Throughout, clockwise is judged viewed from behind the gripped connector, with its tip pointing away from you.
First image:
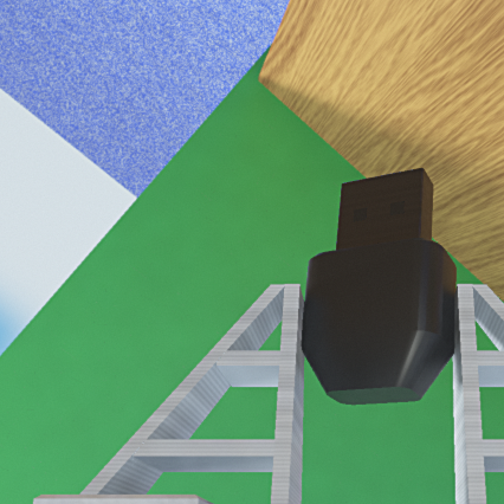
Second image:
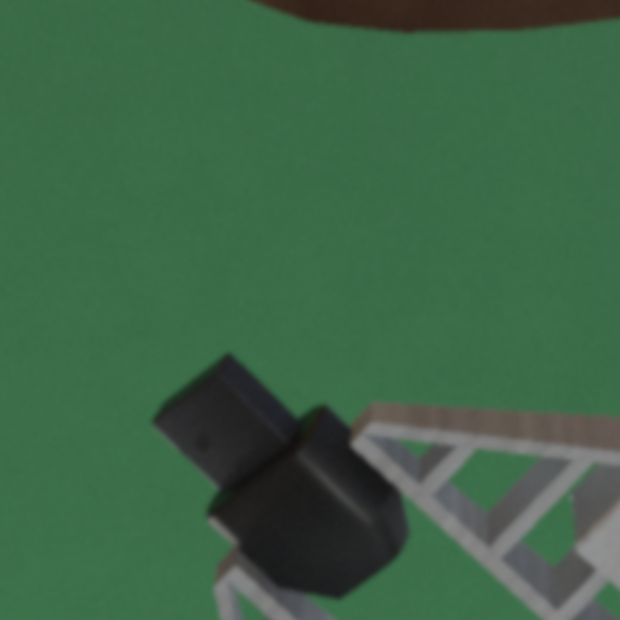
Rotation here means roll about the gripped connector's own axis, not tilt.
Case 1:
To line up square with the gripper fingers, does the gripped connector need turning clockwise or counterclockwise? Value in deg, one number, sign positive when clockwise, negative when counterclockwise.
23
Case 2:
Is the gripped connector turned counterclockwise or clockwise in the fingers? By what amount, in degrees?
counterclockwise, 23°
